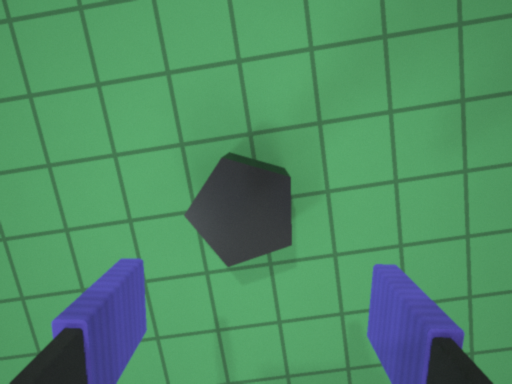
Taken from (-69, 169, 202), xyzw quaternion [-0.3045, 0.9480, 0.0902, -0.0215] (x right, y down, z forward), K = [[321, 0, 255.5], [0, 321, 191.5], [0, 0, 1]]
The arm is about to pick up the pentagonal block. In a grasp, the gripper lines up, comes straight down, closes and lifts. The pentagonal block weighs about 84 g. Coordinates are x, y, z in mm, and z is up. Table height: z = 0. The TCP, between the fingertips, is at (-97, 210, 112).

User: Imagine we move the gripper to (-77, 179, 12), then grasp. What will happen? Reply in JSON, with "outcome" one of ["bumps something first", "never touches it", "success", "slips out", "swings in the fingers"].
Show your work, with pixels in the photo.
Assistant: Open fingertips: (203, 153) and (318, 155)
Their height above the table: 12 mm
Way in: clear.
The fingers overlap it by 29 mm from their tips.
They meet a corner or a slope.
That's too steep for friction to hold.
Answer: {"outcome": "slips out"}
